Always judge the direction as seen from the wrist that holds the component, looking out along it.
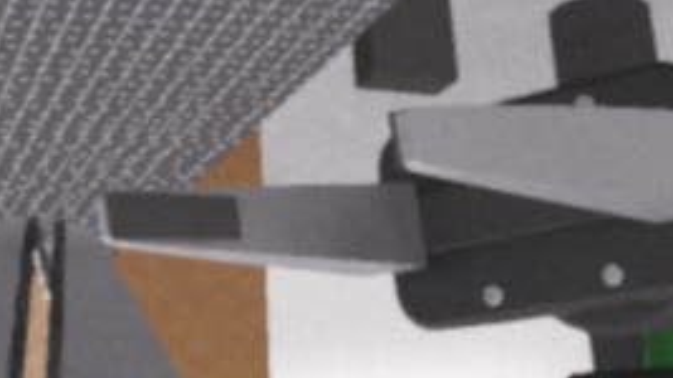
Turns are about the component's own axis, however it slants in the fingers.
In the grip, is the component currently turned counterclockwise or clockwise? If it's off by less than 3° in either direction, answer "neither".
Counterclockwise
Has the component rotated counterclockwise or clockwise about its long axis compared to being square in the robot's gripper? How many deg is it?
Counterclockwise, 18°
